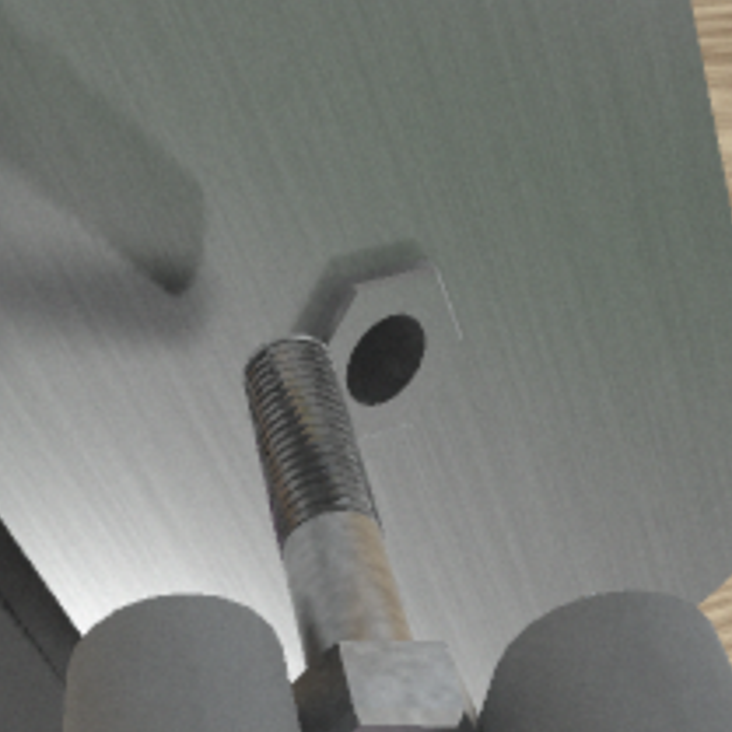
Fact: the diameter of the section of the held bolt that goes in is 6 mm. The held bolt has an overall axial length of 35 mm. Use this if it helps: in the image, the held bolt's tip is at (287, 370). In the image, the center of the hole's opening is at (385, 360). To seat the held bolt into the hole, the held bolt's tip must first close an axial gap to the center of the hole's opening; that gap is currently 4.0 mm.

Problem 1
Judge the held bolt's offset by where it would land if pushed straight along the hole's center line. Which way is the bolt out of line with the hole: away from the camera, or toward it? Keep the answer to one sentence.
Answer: It is out of line toward the camera.
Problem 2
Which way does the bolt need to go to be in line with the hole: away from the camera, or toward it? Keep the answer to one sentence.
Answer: It needs to go away from the camera.
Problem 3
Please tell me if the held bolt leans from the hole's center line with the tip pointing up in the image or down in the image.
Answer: up
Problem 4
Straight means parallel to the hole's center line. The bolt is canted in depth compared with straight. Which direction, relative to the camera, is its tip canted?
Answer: Away from the camera
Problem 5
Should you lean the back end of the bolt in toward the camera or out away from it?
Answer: away
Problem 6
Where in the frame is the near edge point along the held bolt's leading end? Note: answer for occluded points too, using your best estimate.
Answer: (257, 345)
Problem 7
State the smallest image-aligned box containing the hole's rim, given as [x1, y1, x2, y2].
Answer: [345, 314, 425, 405]
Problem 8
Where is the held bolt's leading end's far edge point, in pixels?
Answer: (317, 393)
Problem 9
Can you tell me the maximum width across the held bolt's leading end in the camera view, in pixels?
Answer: 93
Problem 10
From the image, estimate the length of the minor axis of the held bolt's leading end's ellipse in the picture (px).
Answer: 71
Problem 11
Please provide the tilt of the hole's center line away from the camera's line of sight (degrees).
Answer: 48
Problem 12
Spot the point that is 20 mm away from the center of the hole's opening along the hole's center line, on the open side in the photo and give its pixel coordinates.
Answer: (595, 486)
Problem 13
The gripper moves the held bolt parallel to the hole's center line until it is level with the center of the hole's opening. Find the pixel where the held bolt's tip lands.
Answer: (251, 346)
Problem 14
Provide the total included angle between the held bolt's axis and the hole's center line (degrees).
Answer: 28
